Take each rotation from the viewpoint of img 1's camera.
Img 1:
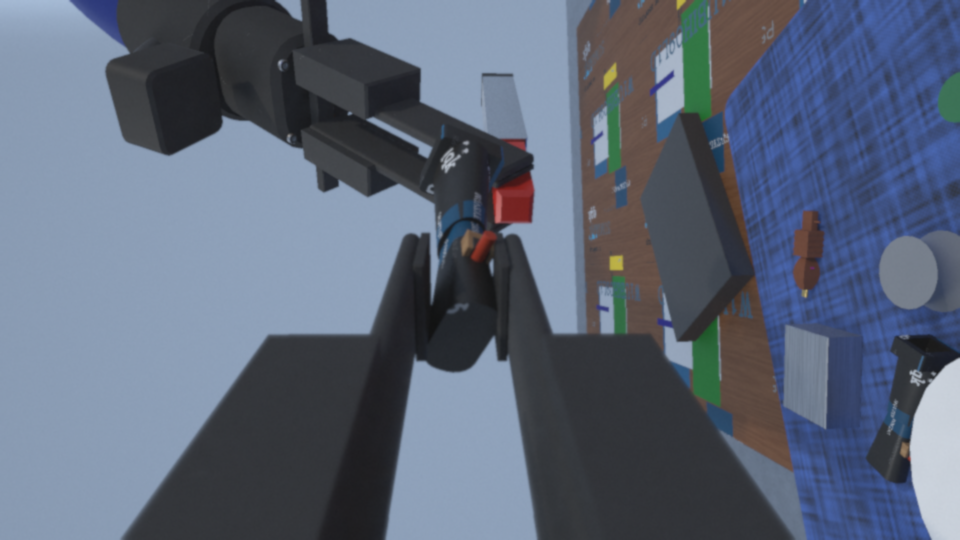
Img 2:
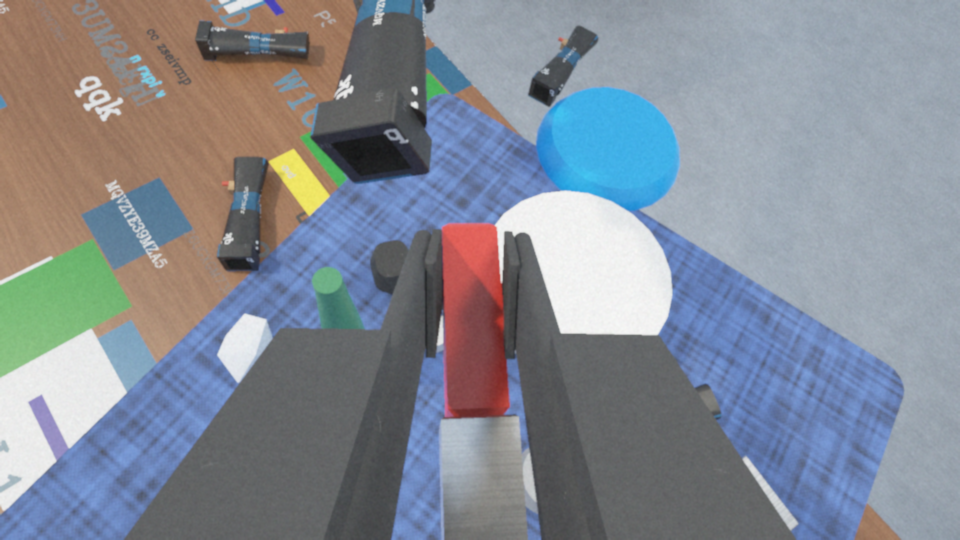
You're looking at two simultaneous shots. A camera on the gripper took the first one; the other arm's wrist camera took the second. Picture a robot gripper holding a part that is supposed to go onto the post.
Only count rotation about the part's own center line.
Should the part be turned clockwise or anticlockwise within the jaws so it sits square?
anticlockwise
